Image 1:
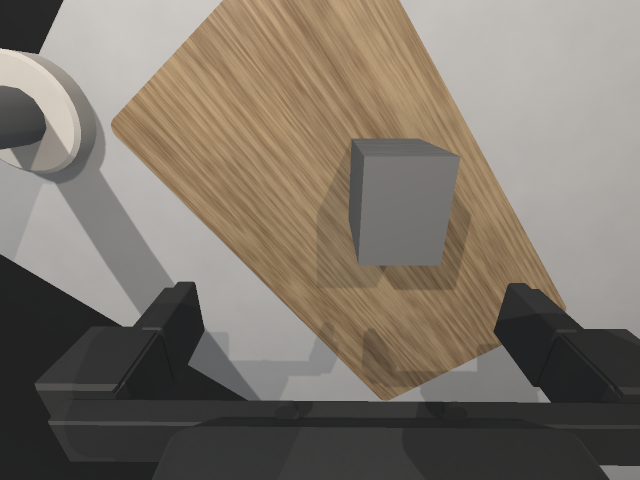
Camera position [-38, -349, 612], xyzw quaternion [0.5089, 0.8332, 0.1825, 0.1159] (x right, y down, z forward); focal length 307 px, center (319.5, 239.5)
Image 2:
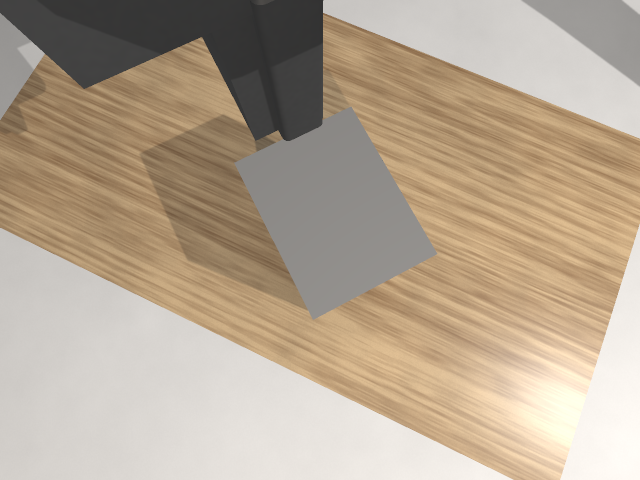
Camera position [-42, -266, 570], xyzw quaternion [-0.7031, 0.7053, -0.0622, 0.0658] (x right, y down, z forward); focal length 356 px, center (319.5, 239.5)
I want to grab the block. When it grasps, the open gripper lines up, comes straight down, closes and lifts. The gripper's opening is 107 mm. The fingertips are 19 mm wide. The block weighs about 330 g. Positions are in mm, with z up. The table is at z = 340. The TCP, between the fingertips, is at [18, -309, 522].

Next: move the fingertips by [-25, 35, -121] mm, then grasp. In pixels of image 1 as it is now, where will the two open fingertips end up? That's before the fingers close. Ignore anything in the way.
[320, 193] and [472, 194]

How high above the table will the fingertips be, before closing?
61 mm

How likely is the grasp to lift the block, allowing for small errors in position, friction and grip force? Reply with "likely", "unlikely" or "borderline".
likely

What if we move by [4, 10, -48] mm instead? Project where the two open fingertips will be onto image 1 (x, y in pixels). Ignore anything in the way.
[251, 261] and [461, 262]

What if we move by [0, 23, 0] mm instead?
[259, 329] and [547, 331]
